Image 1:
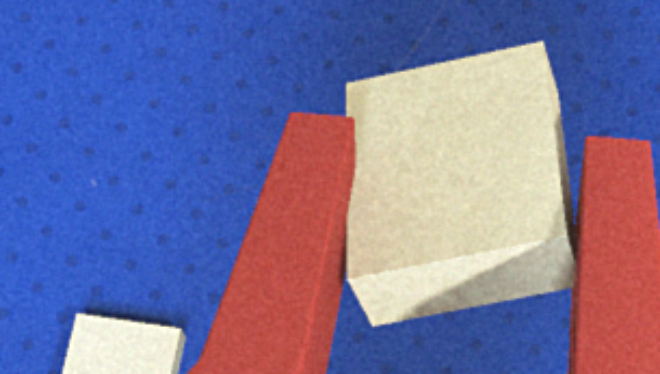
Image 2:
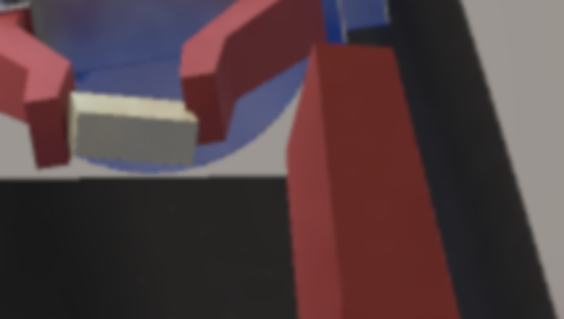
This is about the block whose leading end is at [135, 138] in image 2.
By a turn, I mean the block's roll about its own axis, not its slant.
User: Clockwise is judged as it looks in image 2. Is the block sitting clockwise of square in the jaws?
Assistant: Yes
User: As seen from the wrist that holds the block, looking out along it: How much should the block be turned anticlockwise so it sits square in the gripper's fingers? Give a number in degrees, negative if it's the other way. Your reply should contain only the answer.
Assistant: -15
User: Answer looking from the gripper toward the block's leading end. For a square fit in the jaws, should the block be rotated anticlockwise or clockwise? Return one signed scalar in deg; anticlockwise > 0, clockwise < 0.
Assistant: -15
